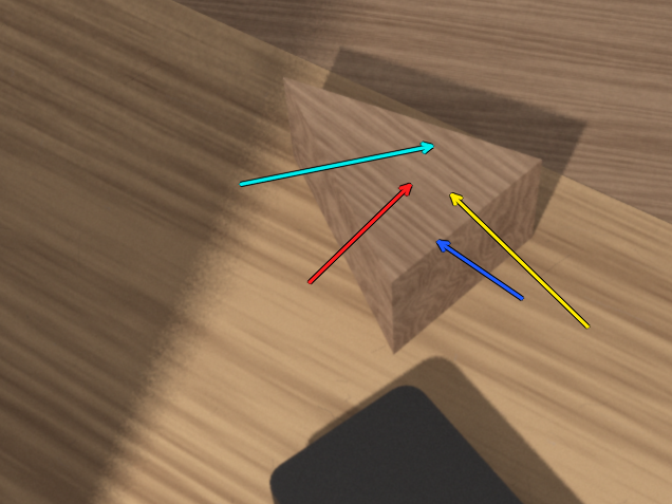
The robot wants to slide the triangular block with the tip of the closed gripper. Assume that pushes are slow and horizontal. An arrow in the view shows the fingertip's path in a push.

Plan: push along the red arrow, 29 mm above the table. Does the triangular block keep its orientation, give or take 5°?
No
